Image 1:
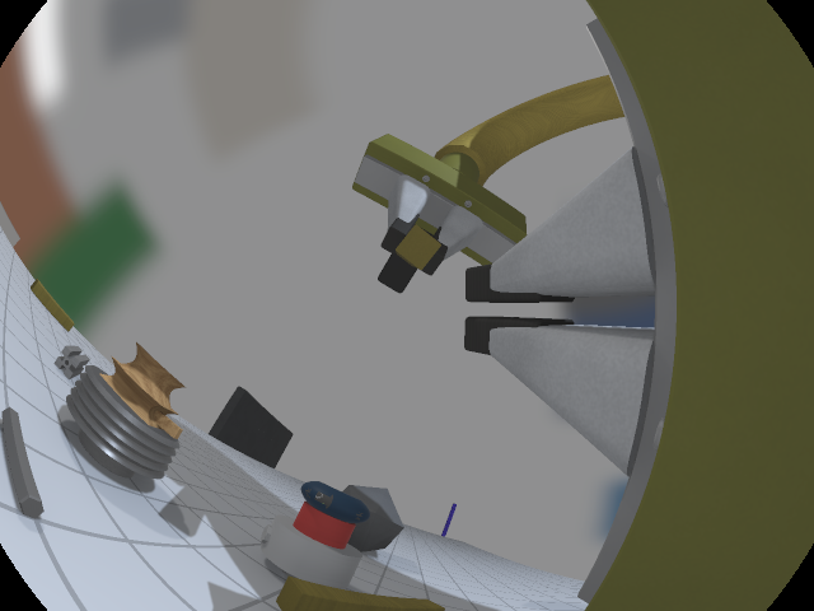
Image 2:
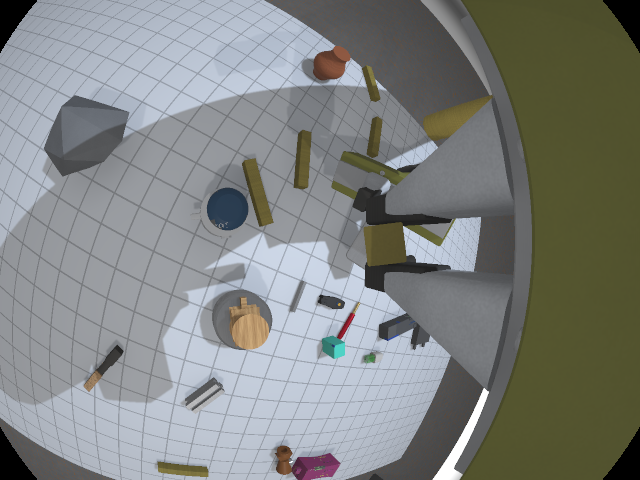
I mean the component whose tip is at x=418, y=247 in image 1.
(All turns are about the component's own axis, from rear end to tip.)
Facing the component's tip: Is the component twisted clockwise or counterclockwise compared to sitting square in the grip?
clockwise
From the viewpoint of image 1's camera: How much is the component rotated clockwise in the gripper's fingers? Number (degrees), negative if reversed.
8
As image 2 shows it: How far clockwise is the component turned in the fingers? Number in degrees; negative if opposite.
-8
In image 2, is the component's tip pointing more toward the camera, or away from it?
away
